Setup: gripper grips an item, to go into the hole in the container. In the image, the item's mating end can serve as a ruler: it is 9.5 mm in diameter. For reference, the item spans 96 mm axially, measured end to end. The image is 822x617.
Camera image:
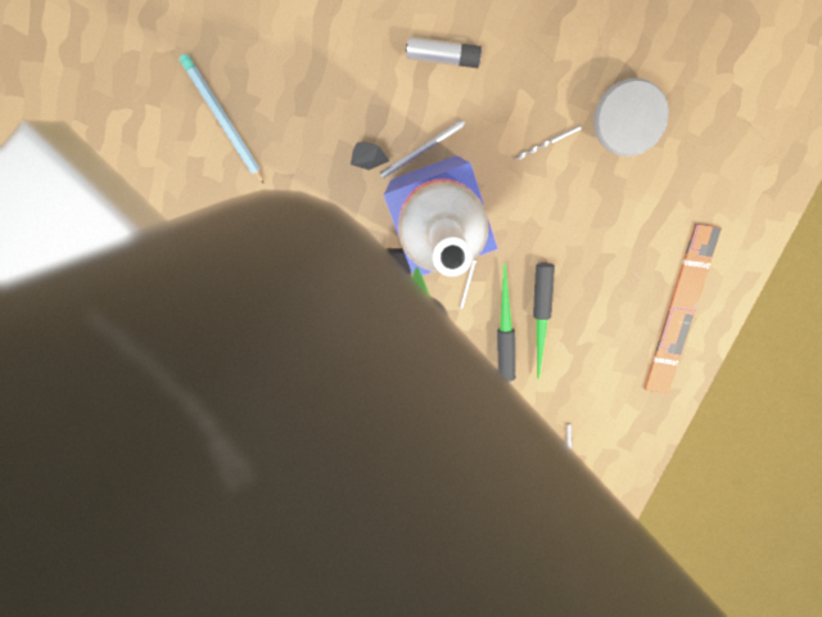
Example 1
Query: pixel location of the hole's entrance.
[452, 257]
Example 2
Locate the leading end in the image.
[417, 269]
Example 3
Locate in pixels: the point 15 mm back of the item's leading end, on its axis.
[417, 280]
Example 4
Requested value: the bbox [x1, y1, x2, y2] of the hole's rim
[439, 244, 465, 269]
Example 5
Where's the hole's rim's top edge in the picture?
[452, 244]
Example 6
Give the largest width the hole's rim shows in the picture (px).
26 px
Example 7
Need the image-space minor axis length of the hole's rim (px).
25 px
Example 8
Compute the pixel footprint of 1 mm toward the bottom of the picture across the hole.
2.4
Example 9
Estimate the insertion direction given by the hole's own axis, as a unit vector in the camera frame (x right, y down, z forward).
[0.00, -0.31, 0.95]
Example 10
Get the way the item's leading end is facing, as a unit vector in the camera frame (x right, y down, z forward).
[-0.01, -0.32, 0.95]
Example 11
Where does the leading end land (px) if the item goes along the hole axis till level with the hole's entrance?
[416, 246]
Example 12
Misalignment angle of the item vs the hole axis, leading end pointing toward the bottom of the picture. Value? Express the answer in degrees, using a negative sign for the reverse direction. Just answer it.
0
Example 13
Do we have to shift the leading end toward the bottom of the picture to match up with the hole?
yes
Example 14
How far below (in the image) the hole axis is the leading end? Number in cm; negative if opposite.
-0.44
